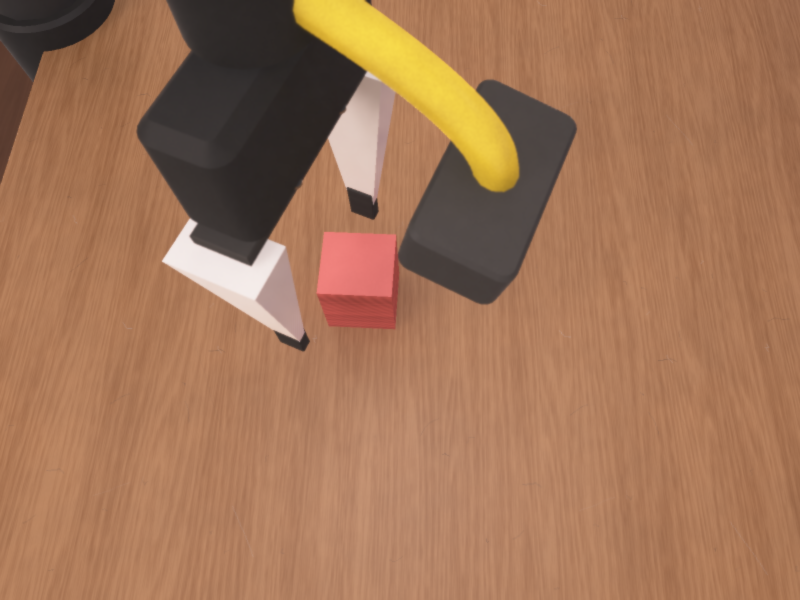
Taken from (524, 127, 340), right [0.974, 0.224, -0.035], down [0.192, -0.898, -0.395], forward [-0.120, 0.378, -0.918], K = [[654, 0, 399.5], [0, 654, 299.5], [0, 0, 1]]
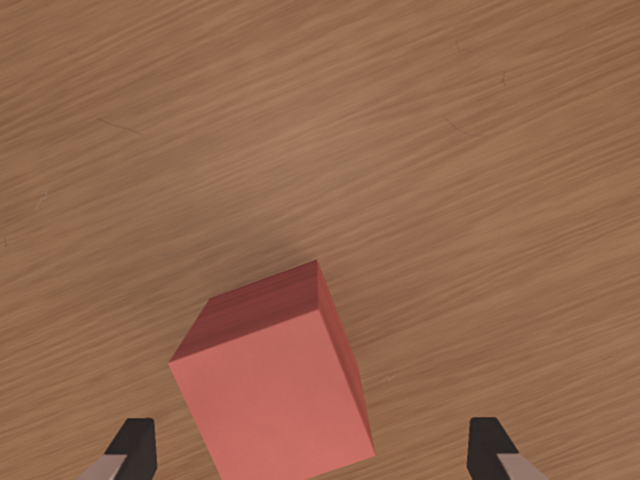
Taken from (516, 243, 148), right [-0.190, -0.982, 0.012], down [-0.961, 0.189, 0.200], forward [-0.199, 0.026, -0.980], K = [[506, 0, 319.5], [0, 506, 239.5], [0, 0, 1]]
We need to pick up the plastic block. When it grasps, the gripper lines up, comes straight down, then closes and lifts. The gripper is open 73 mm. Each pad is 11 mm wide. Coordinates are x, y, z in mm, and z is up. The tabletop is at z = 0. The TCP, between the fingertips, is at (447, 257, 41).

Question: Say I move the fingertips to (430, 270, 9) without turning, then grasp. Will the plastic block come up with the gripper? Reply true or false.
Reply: false

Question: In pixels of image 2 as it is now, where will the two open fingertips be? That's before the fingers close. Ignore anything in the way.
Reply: (161, 438) and (401, 437)

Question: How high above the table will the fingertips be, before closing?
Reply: 9 mm

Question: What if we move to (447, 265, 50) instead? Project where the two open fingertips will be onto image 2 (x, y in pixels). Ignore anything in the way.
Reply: (106, 475) and (441, 473)
